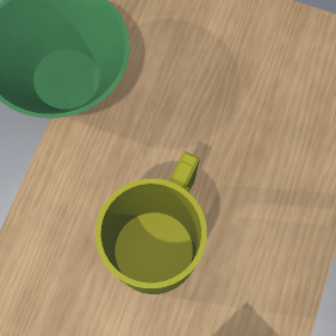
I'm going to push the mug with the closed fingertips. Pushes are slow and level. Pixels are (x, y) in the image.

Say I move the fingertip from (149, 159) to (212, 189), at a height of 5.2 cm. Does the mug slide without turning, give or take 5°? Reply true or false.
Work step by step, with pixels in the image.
In the image, it goes mostly right.
The center of mass is at (156, 236).
The push's line passes above the center of mass.
Pushing right, above the center of mass, turns it clockwise.
Answer: false
